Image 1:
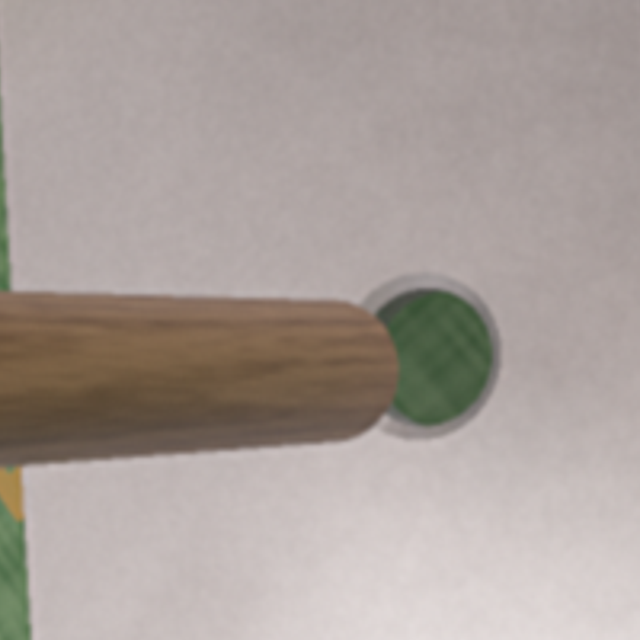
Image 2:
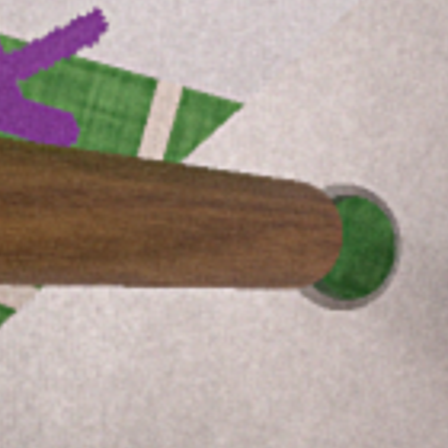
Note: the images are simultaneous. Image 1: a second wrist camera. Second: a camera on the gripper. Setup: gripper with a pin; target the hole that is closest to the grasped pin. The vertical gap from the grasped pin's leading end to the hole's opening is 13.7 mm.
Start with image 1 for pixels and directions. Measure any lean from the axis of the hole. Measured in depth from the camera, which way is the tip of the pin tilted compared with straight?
Toward the camera
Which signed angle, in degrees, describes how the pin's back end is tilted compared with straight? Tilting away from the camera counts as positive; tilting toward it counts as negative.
+2°
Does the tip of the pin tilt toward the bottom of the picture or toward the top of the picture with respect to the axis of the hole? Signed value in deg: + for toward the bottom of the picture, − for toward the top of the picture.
-4
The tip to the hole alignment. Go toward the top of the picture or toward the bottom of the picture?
up
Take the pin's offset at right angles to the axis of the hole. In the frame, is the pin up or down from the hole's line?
It's down from the line in the frame.
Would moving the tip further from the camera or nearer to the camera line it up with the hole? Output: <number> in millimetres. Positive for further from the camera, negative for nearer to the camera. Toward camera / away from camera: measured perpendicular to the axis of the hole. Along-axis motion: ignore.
0
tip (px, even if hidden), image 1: (335, 371)
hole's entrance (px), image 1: (418, 356)
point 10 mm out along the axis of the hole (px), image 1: (363, 348)
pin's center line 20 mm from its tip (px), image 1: (186, 374)
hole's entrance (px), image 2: (341, 247)
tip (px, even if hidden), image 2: (292, 235)
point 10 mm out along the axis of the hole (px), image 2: (294, 243)
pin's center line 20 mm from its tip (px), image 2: (198, 227)
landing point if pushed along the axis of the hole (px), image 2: (357, 240)
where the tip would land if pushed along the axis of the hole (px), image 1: (413, 381)
